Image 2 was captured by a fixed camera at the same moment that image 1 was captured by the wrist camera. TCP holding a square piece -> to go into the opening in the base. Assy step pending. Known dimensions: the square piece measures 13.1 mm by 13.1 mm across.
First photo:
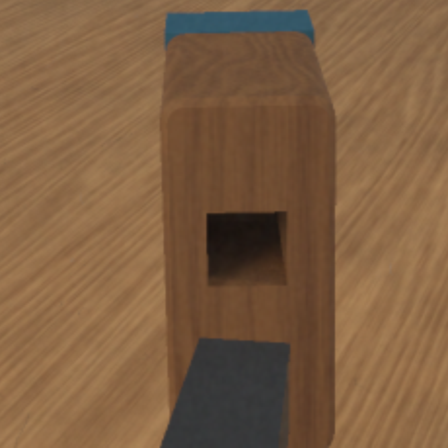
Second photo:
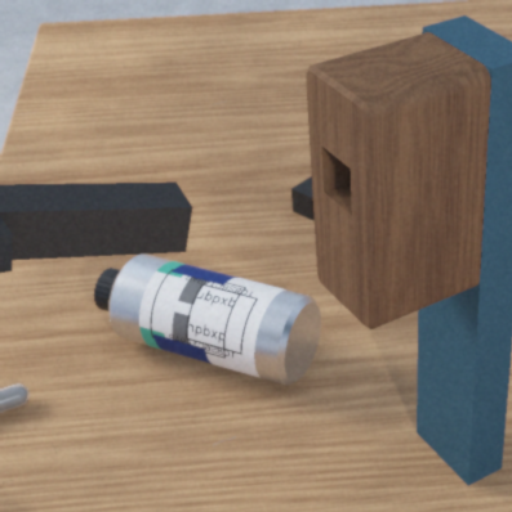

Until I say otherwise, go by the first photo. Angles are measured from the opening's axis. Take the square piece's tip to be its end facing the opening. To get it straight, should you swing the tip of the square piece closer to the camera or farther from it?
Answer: closer
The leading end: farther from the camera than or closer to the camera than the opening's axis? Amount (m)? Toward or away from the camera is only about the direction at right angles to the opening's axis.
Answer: 0.0033 m closer
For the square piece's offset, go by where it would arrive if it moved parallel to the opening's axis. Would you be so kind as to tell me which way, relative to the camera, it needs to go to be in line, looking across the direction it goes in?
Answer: Away from the camera
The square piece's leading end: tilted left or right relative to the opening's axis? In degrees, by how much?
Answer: 5.9° right
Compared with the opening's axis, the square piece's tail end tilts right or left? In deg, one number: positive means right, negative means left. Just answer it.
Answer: -5.9
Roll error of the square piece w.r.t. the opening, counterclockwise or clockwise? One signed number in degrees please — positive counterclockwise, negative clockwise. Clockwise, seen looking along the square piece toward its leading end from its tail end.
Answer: -1.4
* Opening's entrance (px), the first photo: (247, 249)
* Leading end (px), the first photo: (243, 386)
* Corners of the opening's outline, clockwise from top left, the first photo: (205, 213), (287, 211), (287, 285), (207, 287)
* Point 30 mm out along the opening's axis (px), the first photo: (255, 345)
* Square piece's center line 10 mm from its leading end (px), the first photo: (237, 414)
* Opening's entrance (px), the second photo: (336, 180)
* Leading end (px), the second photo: (181, 217)
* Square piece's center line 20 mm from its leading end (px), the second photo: (102, 219)
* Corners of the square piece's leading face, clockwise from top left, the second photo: (176, 182), (192, 207), (185, 252), (170, 226)
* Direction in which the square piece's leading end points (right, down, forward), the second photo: [0.86, -0.07, 0.51]
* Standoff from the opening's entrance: 0.0447 m
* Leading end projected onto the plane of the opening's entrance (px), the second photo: (331, 166)
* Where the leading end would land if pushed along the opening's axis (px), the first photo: (233, 233)
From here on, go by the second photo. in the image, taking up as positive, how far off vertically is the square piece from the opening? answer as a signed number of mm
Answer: +4.0 mm
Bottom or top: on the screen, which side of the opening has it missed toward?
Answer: top
